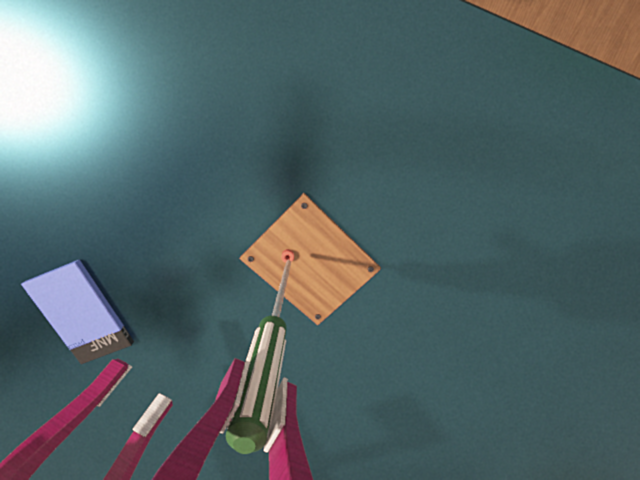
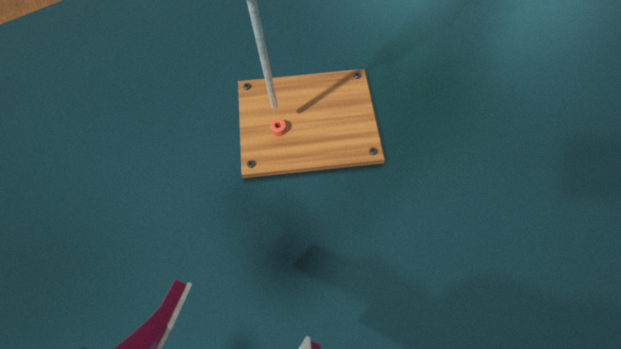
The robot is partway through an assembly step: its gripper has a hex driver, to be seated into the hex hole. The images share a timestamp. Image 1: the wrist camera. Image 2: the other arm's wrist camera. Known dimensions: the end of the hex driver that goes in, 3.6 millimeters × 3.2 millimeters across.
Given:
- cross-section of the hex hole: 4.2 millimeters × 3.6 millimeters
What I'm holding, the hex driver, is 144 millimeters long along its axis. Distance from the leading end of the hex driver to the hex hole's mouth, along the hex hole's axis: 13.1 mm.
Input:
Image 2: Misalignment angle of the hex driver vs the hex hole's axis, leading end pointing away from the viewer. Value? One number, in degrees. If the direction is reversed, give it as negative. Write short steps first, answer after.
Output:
If it were straight, the hex driver would be seen about 37° from end-on
It's seen about 35° from end-on
Its tail end leans 37 - 35 = 2° toward the viewer, so its leading end points away from the viewer
=> 2
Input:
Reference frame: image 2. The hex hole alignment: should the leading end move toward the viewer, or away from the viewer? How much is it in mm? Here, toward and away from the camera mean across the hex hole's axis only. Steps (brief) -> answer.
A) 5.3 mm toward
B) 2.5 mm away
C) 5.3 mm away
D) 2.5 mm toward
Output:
Image 2: leading end at (274, 106), hex hole at (278, 124)
Image 1: leading end at (288, 261), hex hole at (287, 257)
Let g be the gap along the axis, d the offset away from image 2's camera, and s the offset to the right in image 2
s ≈ -0.3 mm
In image 2 it looks 9.5 mm out along the axis: 0.57 g + 0.82 d = 9.5
In image 1 it looks 2.8 mm out along the axis: 0.37 g - 0.77 d + 0.52 s = 2.8
Solving: g = 13.1 mm, d = 2.5 mm
=> D
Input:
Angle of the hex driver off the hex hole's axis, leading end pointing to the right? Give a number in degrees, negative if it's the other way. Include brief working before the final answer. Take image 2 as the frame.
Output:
Leading end at (274, 106)
50 mm back along its center line: (260, 40)
If it were straight, that would be at (263, 35)
The difference has a component of 4.0 px to the left
At about 2.36 px/mm, that's 4.0 / 2.36 = 1.7 mm
Its tail end leans asin(1.7 / 50) = 2° that way, so its leading end points to the right
=> 2
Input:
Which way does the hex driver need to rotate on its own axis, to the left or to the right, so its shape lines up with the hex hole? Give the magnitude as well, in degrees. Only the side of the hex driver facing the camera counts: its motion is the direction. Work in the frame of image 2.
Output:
Unclear from this view: probably between 24 deg left and 19 deg right. A closer look or another angle would help.
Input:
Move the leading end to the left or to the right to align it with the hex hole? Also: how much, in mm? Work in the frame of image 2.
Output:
0.3 mm right
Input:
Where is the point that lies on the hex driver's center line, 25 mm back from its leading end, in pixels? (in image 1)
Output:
(284, 278)
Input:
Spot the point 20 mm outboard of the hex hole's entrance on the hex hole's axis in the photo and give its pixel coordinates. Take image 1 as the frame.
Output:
(286, 268)
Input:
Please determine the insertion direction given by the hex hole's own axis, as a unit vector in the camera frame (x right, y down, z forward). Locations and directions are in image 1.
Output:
[-0.04, -0.34, 0.94]
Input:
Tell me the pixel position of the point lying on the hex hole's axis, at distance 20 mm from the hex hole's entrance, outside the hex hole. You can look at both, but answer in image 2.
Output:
(274, 102)
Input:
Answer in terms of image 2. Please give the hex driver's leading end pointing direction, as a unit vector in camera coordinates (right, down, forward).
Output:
[0.05, 0.42, 0.91]
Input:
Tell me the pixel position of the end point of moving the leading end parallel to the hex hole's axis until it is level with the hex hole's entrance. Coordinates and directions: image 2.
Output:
(276, 121)
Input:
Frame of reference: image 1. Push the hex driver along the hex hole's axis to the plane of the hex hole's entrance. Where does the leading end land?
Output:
(289, 254)
